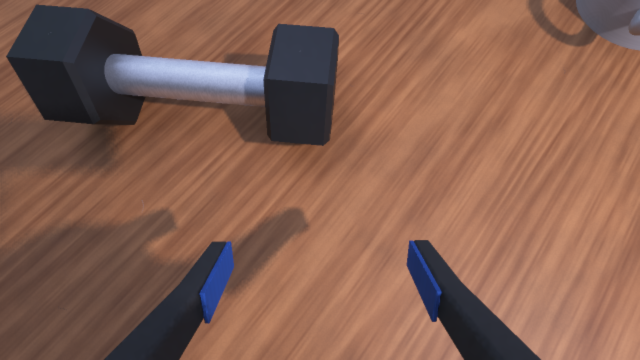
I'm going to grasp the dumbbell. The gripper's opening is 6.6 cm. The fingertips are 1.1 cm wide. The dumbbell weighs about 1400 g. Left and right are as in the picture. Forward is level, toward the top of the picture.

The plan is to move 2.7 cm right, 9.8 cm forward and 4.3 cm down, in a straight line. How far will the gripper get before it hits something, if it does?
About 7.9 cm
